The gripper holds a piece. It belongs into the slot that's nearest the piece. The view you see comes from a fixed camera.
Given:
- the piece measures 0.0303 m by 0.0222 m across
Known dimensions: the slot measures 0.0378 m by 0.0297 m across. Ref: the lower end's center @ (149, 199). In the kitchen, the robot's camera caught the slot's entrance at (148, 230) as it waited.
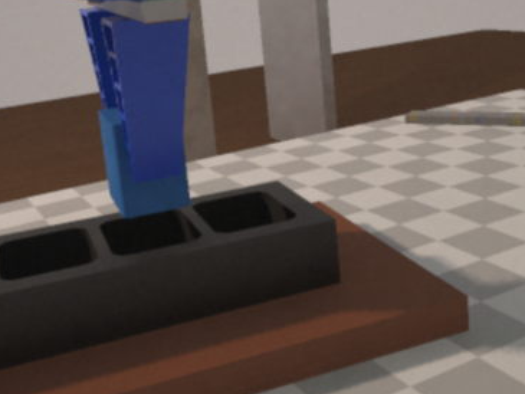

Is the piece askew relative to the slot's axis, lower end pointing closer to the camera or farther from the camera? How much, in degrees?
0 deg
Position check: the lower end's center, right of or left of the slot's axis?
right
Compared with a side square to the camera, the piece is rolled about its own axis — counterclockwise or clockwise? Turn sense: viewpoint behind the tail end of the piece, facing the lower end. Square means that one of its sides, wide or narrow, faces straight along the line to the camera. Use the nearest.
counterclockwise
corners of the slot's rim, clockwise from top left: (96, 223), (177, 206), (205, 238), (114, 258)
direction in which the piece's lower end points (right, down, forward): [0.09, 0.98, 0.19]
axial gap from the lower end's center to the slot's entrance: 10.6 mm
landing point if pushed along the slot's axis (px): (152, 229)
